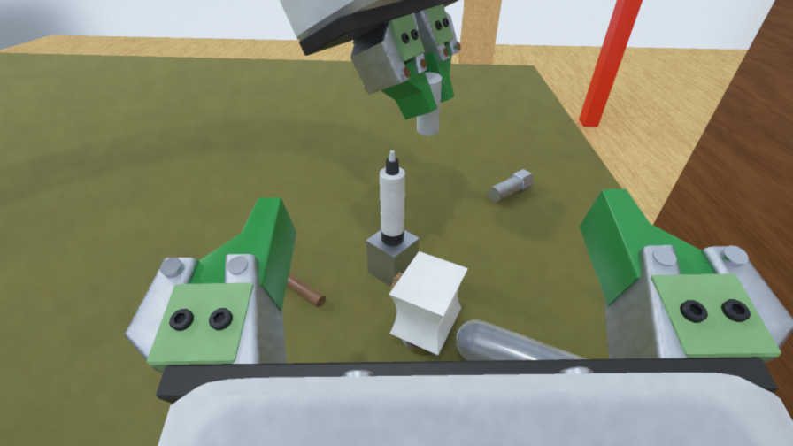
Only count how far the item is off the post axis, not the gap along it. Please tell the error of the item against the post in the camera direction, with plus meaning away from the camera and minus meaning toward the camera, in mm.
+22.1 mm
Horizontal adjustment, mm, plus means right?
-18.6 mm
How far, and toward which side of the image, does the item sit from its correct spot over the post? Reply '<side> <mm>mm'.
right 18.6mm
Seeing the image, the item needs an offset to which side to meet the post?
The left
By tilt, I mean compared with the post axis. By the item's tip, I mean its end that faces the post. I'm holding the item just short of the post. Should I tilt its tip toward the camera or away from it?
Toward the camera.
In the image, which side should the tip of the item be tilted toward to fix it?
Left
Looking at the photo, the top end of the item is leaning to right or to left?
left
